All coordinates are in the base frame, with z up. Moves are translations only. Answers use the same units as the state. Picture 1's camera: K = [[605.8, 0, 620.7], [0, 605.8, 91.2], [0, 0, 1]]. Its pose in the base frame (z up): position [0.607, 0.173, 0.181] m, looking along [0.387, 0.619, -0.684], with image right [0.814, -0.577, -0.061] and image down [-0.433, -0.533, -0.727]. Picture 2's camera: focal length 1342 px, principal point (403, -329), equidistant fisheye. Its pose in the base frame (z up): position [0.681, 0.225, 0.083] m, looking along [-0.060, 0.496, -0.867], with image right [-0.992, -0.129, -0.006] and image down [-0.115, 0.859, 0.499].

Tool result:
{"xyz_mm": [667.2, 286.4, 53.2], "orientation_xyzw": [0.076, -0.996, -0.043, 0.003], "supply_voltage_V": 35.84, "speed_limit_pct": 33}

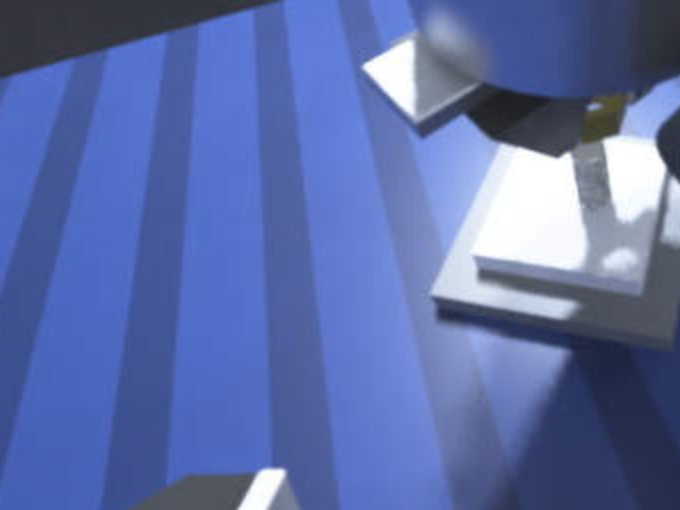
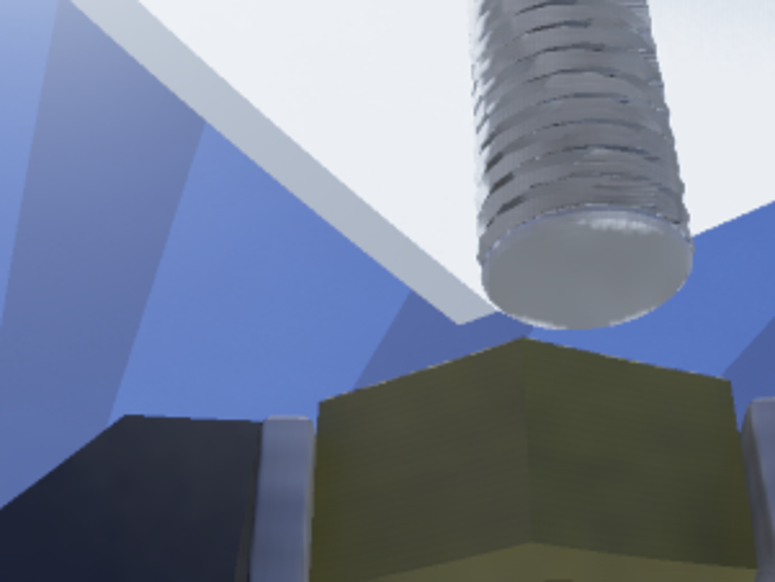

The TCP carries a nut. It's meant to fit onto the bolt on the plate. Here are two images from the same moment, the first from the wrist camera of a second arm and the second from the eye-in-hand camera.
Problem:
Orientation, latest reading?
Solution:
[0.076, -0.996, -0.043, 0.003]
